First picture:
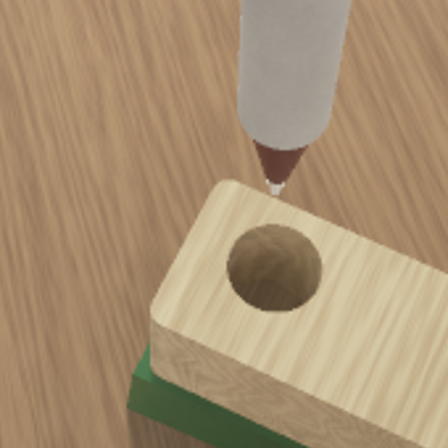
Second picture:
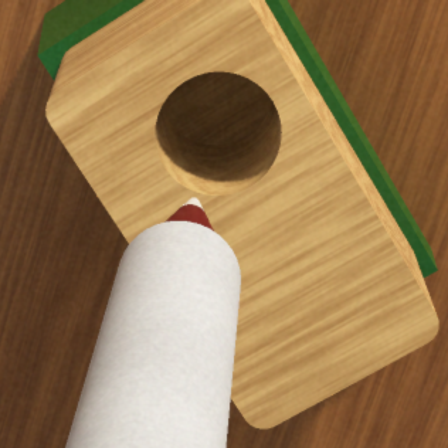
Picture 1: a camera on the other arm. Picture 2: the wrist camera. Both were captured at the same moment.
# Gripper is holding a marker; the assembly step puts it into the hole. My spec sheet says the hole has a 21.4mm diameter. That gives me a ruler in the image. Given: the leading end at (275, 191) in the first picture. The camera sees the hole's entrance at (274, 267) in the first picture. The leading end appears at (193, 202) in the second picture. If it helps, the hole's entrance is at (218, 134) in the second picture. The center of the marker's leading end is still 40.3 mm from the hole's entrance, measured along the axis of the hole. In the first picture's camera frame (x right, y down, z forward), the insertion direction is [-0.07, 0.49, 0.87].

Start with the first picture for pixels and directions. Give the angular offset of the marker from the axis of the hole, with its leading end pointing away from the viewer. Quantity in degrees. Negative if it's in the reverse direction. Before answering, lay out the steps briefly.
If it were straight, the marker would be seen about 28° from end-on
It's seen about 25° from end-on
Its back end leans 28 - 25 = 3° toward the viewer, so its leading end points away from the viewer
=> 3
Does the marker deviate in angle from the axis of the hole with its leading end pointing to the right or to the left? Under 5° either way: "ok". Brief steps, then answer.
Leading end at (275, 191)
50 mm back along its center line: (289, 54)
If it were straight, that would be at (303, 46)
The difference has a component of 11.7 px to the left
At about 6.39 px/mm, that's 11.7 / 6.39 = 1.8 mm
Its back end leans asin(1.8 / 50) = 2° that way, so its leading end points to the right
=> ok
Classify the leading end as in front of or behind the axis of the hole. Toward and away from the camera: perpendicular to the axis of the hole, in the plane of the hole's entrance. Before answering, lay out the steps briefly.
The first picture: leading end at (275, 191), hole at (274, 267)
The second picture: leading end at (193, 202), hole at (218, 134)
Let g be the gap along the axis, d the offset away from the first picture's camera, and s the offset to the right in the first picture
s ≈ -3.2 mm
In the first picture it looks 14.2 mm out along the axis: 0.41 g + 0.91 d + 0.01 s = 14.2
In the second picture it looks 9.7 mm out along the axis: 0.26 g - 0.65 d + 0.72 s = 9.7
Solving: g = 40.1 mm, d = -2.4 mm
=> in front
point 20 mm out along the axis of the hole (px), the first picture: (283, 229)
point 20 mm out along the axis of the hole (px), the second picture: (219, 167)
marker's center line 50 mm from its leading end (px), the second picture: (169, 328)
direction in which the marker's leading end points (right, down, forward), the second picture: [0.11, -0.41, 0.90]
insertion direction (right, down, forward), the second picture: [0.06, -0.41, 0.91]
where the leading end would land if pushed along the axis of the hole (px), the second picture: (194, 131)
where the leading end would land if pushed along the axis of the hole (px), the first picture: (258, 274)
